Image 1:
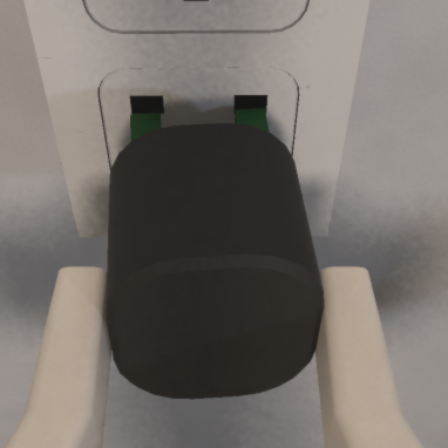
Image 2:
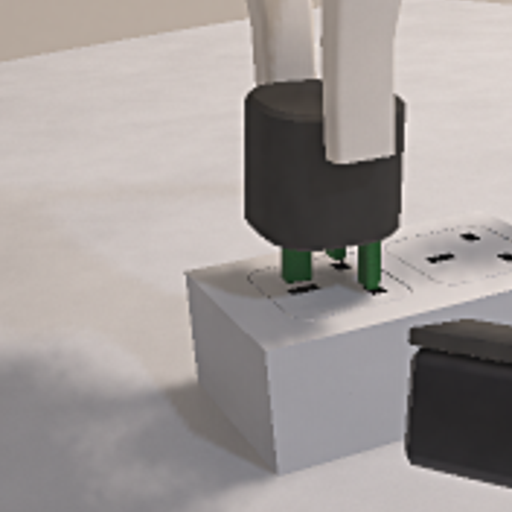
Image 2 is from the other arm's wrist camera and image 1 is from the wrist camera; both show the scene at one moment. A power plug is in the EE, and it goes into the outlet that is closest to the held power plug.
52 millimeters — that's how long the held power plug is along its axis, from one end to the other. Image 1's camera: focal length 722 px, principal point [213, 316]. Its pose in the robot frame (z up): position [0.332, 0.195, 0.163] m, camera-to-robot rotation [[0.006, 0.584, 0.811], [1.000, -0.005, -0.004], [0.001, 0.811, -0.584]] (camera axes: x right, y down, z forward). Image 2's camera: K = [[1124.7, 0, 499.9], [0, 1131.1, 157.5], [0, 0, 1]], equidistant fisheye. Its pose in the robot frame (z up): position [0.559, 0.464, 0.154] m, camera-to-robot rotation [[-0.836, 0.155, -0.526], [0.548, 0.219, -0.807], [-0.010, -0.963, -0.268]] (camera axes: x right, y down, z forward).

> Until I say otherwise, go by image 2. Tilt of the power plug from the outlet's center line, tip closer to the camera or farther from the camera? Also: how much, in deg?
farther, 3°

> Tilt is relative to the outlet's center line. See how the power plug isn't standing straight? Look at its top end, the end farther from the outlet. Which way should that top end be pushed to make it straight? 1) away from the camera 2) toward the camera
1

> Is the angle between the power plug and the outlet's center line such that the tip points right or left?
left

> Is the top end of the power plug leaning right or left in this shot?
Right.
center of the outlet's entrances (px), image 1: [199, 139]
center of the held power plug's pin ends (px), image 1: [198, 153]
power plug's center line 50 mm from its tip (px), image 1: [215, 330]
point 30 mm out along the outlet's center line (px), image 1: [198, 240]
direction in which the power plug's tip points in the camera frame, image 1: [-0.07, -0.78, 0.62]
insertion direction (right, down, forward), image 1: [0.00, -0.81, 0.58]
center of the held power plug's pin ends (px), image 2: [321, 276]
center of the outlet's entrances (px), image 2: [327, 284]
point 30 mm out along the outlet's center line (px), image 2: [321, 182]
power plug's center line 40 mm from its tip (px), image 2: [324, 139]
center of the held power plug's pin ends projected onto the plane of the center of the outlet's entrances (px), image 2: [321, 284]
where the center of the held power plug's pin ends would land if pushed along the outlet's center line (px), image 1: [198, 145]

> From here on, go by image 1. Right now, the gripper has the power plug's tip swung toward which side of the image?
Left

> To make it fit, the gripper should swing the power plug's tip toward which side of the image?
Right
